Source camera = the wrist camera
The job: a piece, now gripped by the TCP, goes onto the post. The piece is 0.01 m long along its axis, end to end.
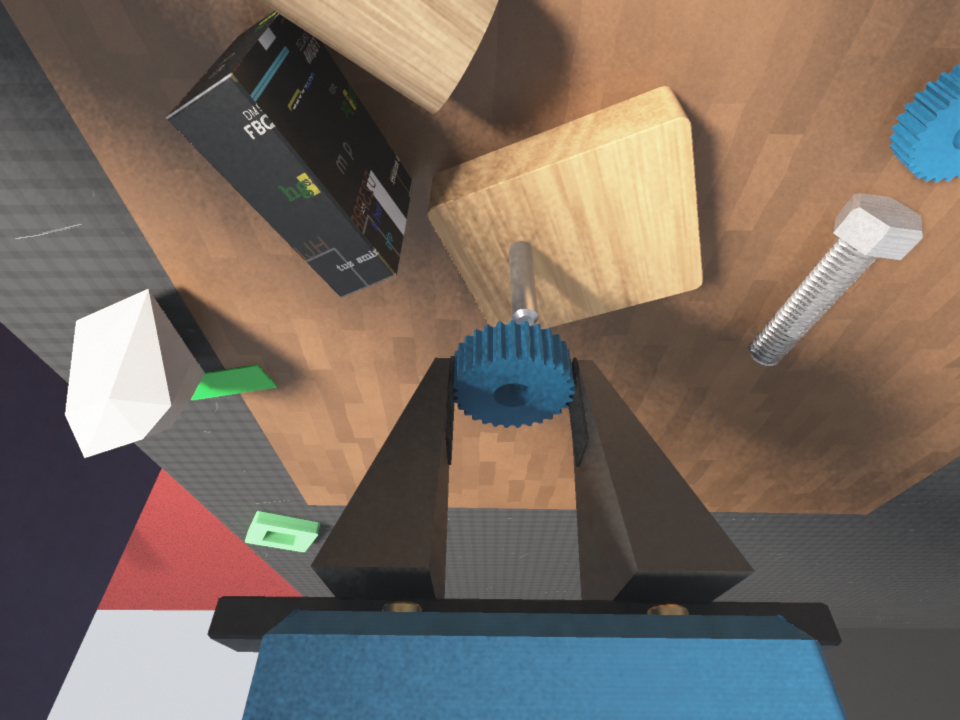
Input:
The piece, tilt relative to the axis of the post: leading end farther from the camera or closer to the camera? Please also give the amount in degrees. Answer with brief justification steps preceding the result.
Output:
Leading end at [511, 360]
10 mm back along its center line: [513, 396]
If it were straight, that would be at [513, 396]
The difference has a component of 0.0 px closer to the camera
At about 2.68 px/mm, that's 0.0 / 2.68 = 0.0 mm
Its back end leans asin(0.0 / 10) = 0° that way
So: 0 degrees
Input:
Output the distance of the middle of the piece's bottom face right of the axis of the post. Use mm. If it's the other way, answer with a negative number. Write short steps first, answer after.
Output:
Leading end at [511, 360], post at [525, 321]
Gap along the axis ≈ 12.1 mm
Pushed straight on, it lands at [510, 322]
Its miss has a component of 15.1 px left
Scale that way ≈ 4.09 px/mm
Offset = 15.1 / 4.09 = 3.7 mm
So: -3.7
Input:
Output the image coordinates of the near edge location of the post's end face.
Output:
[525, 315]
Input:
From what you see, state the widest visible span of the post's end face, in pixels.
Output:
17
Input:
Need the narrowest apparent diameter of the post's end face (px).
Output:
12
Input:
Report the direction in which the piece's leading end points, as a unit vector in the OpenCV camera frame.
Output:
[0.01, -0.78, 0.63]
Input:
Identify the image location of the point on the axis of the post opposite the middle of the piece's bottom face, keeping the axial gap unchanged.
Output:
[527, 359]
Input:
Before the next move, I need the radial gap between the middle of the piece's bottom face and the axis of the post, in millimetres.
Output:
3.7
